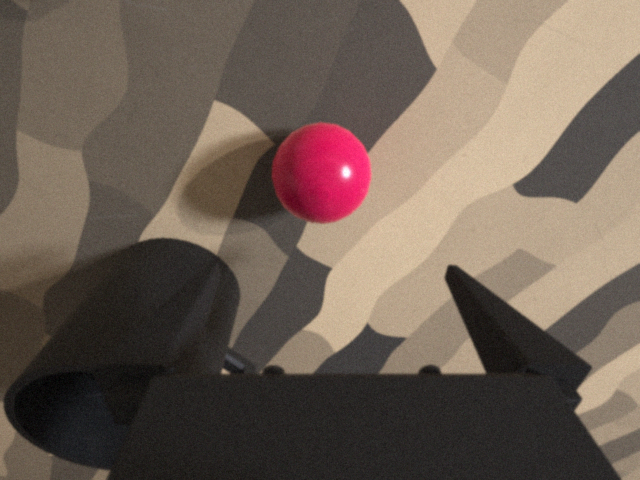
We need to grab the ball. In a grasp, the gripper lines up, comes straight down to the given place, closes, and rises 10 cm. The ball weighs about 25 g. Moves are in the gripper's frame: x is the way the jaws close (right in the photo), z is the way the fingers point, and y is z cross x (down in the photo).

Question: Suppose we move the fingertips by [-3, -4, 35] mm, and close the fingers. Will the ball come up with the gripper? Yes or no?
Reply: No

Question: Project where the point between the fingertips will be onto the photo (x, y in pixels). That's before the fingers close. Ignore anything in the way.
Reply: [324, 215]

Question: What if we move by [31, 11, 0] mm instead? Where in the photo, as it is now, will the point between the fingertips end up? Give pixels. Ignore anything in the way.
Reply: [410, 292]

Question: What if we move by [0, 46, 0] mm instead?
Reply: [328, 352]
